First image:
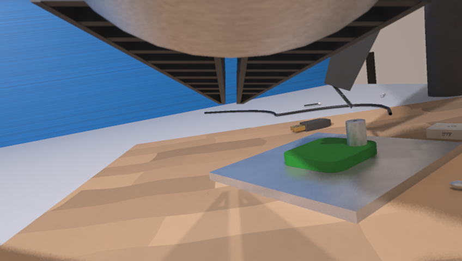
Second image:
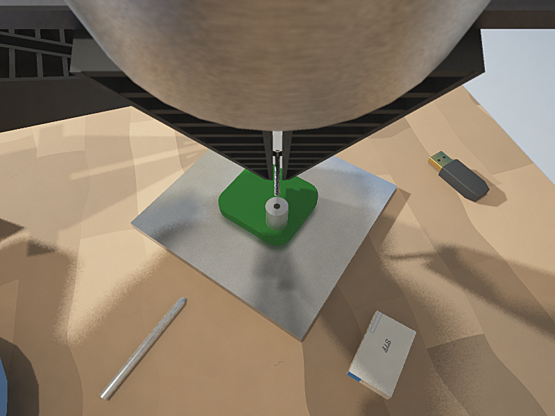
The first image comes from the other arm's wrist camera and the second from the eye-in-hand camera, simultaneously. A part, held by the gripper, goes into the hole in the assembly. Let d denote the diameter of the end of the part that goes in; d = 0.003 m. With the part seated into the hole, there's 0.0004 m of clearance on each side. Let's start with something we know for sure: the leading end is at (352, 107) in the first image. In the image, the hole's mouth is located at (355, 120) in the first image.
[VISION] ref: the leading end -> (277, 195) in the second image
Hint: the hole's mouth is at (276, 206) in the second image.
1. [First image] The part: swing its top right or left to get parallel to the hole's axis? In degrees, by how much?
right, 33°
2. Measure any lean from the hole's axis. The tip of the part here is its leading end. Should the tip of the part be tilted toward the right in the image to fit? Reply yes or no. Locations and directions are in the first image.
no
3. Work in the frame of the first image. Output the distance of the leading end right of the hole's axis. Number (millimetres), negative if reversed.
-1
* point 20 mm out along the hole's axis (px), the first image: (352, 91)
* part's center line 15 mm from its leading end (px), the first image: (338, 90)
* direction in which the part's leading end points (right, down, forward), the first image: [0.64, 0.77, -0.04]
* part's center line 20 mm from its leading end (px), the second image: (277, 159)
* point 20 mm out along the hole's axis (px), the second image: (277, 184)
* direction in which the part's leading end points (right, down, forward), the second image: [-0.01, 0.93, 0.38]
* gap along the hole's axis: 9 mm
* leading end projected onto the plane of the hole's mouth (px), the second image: (277, 205)
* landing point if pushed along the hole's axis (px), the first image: (353, 120)
